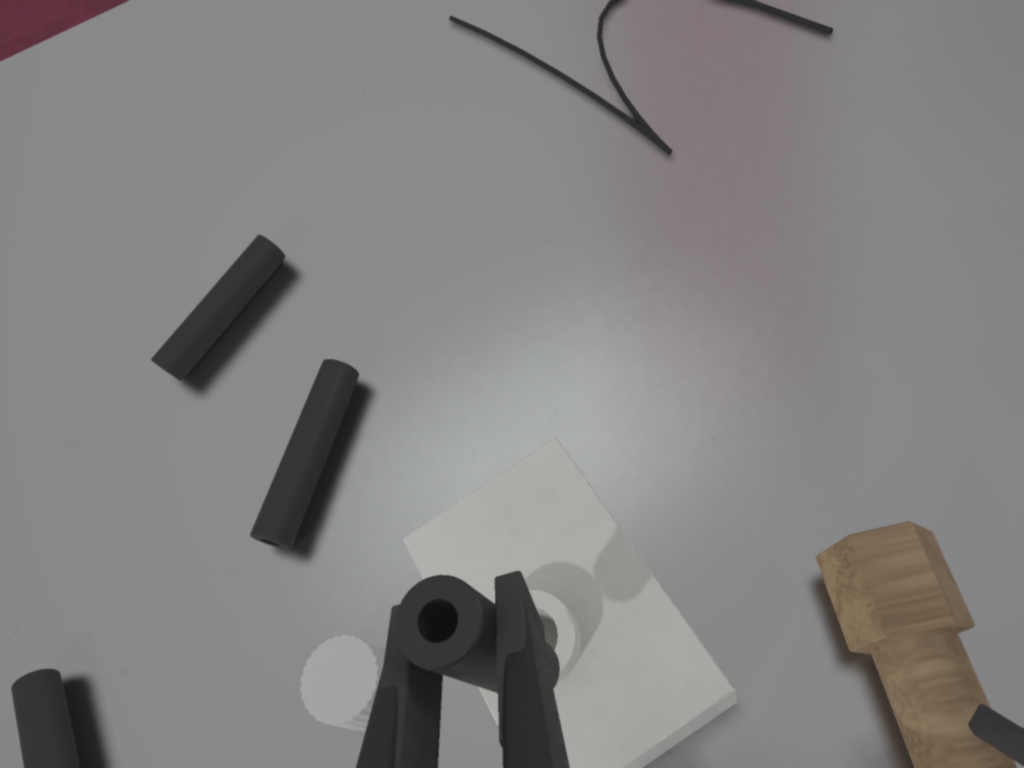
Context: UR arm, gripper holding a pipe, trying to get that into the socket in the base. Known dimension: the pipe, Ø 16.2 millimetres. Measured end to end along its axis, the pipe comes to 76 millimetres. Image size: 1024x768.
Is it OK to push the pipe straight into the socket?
Not yet. Tilt the pipe's back end 2.2 deg to the left and 3.0 deg toward the top of the picture, pivoting on its tip. Shift the pipe 4 mm to the left and 12 mm toward the top of the picture. Then guide it straight in.
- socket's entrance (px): (529, 636)
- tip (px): (529, 668)
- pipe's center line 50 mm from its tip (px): (477, 641)
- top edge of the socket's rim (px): (529, 606)
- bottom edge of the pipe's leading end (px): (529, 702)
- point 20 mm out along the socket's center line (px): (510, 621)
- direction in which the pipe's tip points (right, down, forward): [0.23, 0.43, 0.87]
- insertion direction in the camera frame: [0.27, 0.47, 0.84]

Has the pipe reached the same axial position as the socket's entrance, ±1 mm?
no
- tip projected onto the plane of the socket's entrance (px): (544, 678)
